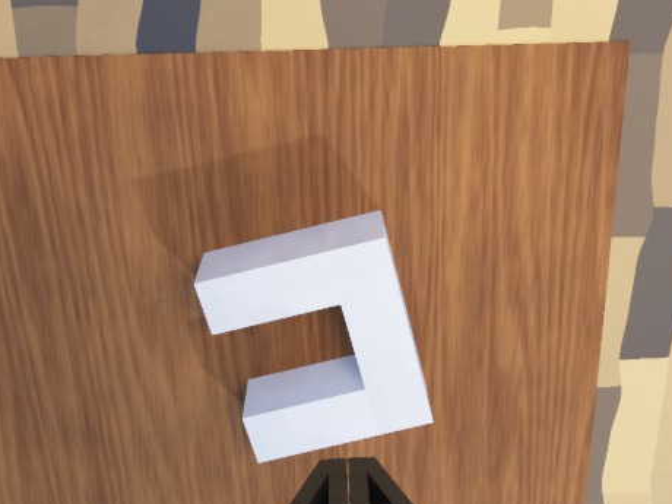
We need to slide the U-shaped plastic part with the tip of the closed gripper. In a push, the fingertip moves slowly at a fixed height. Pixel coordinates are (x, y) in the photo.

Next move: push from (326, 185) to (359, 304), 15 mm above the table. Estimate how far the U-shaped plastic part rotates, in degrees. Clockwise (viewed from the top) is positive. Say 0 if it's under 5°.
16
